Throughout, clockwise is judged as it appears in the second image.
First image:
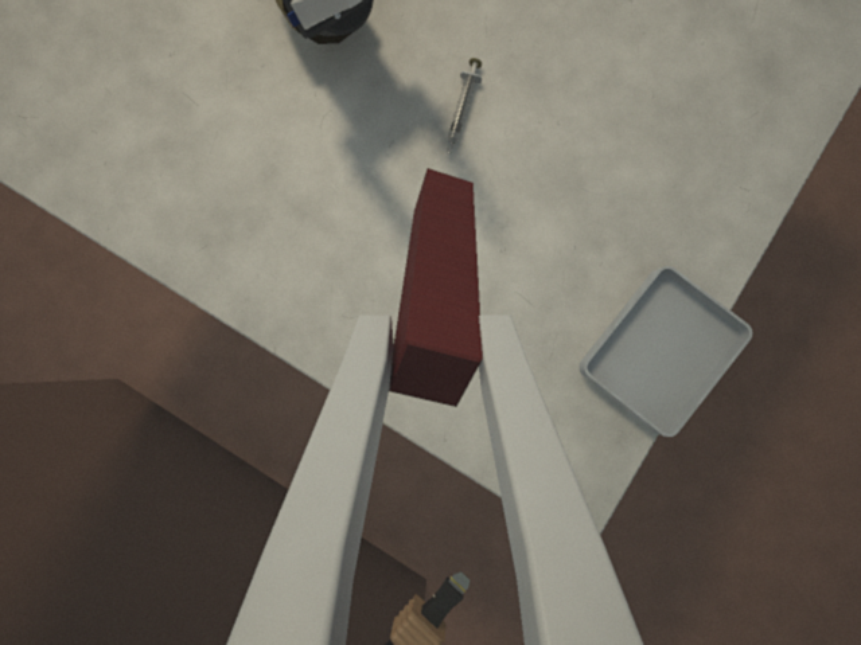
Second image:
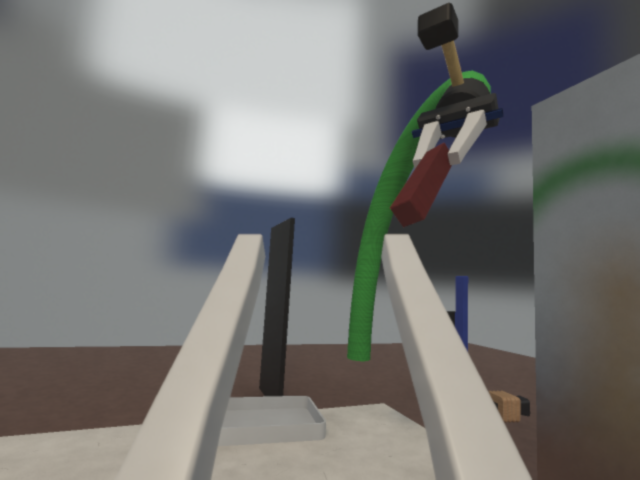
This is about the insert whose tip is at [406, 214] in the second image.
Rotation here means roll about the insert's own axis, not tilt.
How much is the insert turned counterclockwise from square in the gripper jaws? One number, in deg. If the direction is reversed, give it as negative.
17

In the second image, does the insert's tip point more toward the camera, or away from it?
toward

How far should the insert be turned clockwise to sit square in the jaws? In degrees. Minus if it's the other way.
17
